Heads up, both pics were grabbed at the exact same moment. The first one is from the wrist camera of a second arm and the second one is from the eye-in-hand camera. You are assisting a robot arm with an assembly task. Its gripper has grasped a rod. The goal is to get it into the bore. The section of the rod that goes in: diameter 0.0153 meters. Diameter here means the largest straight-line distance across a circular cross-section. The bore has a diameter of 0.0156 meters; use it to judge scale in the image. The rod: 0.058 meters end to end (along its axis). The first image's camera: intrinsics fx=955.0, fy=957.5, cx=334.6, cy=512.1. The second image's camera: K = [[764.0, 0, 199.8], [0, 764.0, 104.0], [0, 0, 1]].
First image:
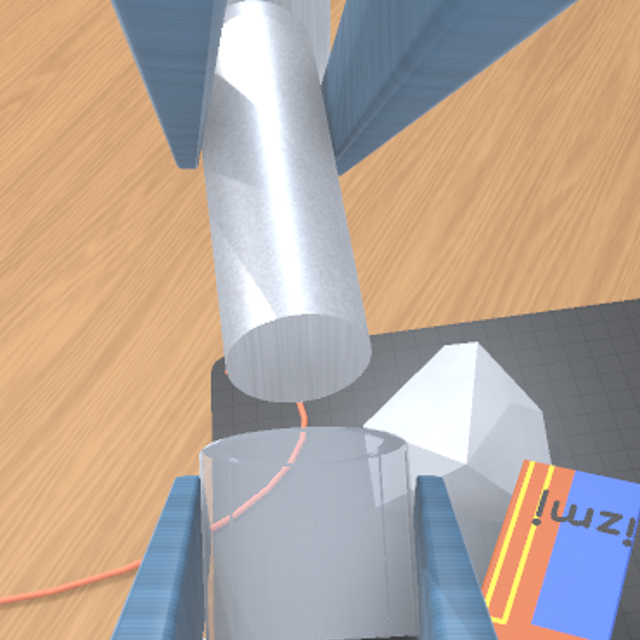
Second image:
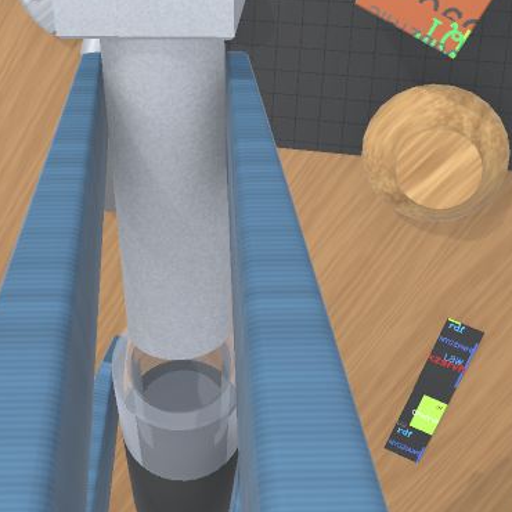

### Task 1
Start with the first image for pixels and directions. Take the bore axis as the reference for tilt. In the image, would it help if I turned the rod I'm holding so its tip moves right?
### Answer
No
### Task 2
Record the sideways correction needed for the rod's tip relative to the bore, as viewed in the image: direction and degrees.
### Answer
Left, 5°
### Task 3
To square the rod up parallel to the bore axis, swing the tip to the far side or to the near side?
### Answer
far side
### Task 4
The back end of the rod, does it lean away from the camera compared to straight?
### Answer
Yes
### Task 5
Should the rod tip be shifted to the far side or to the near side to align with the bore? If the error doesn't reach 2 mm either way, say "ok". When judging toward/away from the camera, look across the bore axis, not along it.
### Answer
ok
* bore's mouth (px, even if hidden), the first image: (304, 448)
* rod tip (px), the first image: (299, 361)
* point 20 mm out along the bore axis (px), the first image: (294, 259)
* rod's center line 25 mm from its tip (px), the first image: (272, 184)
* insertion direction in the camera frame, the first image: [0.05, 0.99, -0.12]
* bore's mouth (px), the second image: (180, 360)
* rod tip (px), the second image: (179, 322)
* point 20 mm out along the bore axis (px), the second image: (177, 287)
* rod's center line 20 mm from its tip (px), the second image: (172, 204)
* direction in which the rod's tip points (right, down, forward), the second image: [0.04, 0.91, 0.40]
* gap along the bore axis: 9 mm
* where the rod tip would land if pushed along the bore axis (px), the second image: (181, 354)
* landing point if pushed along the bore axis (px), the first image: (303, 450)
